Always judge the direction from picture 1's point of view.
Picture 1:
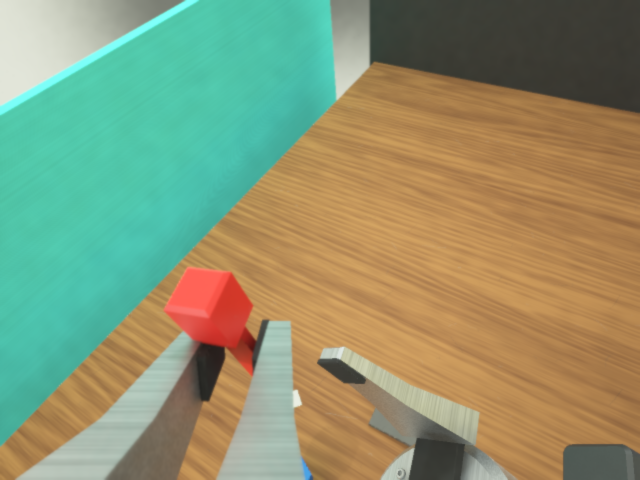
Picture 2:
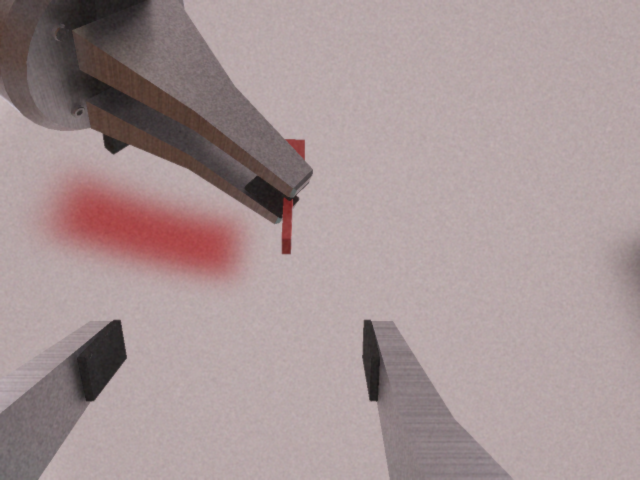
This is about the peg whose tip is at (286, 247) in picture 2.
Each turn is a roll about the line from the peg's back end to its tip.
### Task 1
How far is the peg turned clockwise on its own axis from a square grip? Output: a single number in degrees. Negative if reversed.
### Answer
16
